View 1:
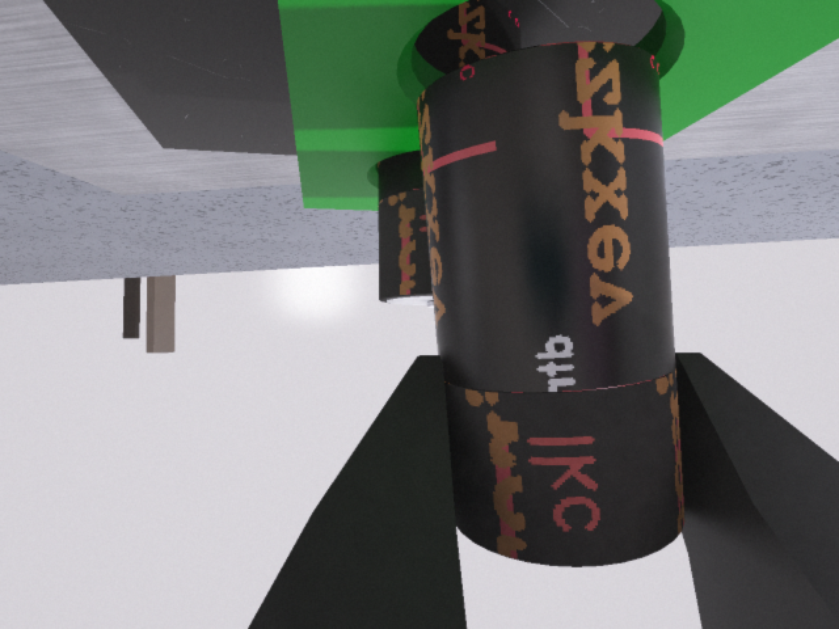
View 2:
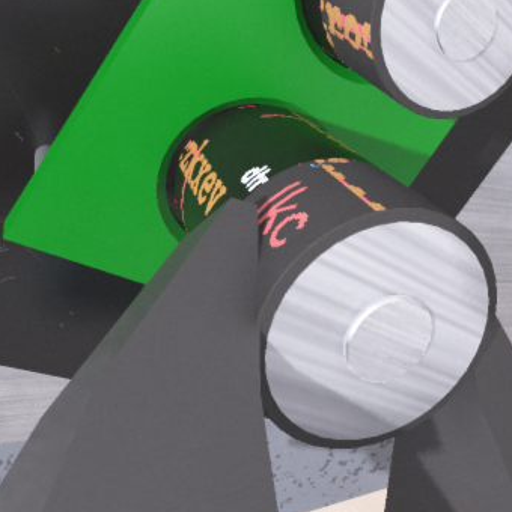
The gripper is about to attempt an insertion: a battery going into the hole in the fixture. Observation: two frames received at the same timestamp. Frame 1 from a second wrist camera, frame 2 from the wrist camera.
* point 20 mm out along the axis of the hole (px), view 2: (284, 232)
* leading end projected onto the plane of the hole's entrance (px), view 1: (531, 77)
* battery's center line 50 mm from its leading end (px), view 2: (352, 295)
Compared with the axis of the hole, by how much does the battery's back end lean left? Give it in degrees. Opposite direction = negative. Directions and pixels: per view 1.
-3
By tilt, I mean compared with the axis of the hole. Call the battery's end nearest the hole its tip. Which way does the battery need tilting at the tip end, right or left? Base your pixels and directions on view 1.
Right
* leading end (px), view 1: (531, 92)
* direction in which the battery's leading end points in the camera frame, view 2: [-0.45, -0.34, 0.82]
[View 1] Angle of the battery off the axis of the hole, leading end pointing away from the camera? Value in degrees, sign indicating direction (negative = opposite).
-7
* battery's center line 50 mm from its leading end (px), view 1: (556, 436)
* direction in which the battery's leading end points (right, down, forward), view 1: [-0.09, -0.99, -0.06]
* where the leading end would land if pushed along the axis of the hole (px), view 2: (256, 180)
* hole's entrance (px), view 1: (532, 72)
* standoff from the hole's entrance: 2.2 mm
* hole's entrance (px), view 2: (254, 185)
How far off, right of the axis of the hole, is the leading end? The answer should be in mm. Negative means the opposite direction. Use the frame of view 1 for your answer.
-0.2
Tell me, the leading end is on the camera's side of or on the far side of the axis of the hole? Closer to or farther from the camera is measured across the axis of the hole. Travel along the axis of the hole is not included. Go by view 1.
far side
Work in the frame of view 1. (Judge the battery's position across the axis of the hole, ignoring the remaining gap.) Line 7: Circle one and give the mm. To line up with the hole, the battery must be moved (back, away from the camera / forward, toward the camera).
Forward, toward the camera, 1.3 mm
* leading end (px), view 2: (259, 184)
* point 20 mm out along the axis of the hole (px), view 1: (535, 214)
